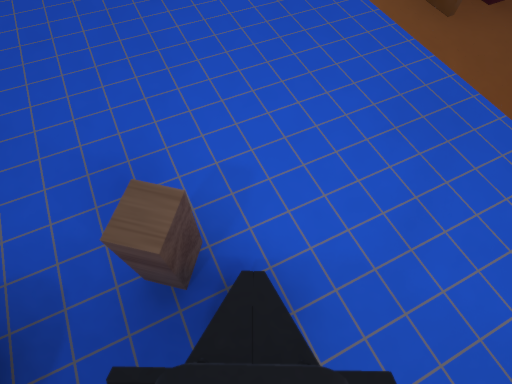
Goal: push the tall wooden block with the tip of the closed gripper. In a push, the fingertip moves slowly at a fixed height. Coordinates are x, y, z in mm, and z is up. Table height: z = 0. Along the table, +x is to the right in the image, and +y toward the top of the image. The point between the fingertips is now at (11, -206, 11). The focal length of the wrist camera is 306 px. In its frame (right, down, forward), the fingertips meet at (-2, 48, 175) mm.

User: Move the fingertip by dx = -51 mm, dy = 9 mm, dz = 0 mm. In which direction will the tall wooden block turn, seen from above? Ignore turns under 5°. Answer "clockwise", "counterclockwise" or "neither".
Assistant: clockwise

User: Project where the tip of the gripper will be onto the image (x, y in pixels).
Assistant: (166, 259)
